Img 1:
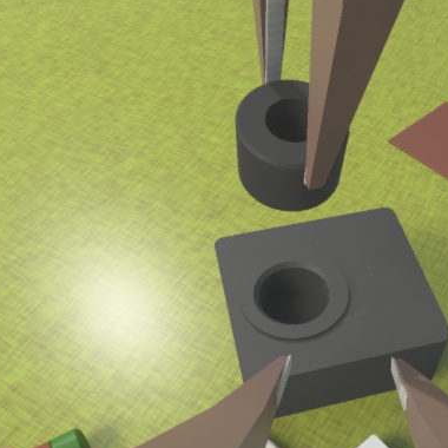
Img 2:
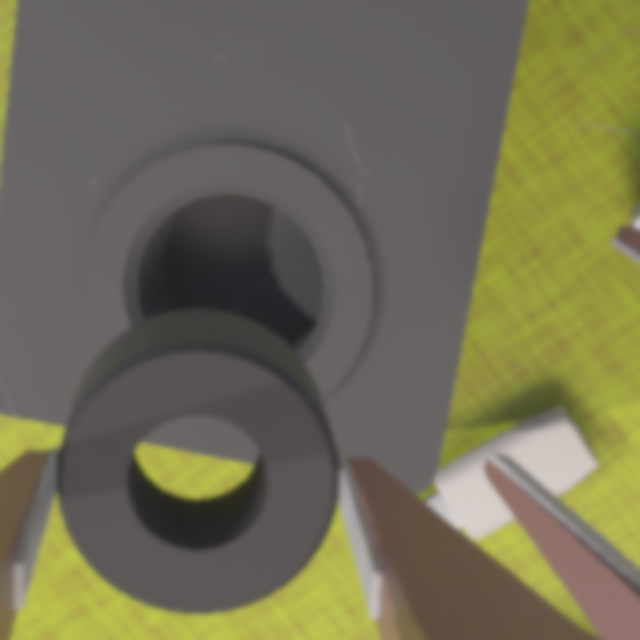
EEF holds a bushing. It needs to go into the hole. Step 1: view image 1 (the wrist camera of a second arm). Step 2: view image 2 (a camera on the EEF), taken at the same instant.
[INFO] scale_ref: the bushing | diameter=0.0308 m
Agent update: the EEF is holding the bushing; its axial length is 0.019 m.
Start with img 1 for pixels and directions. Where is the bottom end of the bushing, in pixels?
(289, 168)

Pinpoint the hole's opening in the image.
(293, 292)

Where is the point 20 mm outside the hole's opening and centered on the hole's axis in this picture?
(292, 261)

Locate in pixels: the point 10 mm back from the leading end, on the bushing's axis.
(291, 145)

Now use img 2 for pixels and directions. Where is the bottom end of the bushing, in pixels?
(197, 436)

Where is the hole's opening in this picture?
(226, 290)

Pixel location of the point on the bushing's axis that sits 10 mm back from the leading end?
(197, 460)

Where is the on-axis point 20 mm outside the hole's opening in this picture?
(202, 315)

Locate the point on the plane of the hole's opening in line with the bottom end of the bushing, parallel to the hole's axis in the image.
(289, 310)

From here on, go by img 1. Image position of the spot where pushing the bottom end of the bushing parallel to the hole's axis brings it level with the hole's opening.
(296, 312)

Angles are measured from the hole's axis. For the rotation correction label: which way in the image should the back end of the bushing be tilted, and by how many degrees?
Left, 5°

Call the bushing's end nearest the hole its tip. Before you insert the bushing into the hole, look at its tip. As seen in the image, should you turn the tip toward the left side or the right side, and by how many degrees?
The right side, 5 degrees

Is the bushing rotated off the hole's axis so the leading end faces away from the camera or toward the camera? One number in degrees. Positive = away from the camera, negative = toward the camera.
11

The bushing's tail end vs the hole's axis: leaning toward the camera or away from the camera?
toward

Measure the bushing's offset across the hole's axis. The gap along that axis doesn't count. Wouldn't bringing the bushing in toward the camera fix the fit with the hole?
No

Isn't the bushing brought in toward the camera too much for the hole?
Yes

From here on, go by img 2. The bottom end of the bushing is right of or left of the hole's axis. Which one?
right

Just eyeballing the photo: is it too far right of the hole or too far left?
It's too far right.
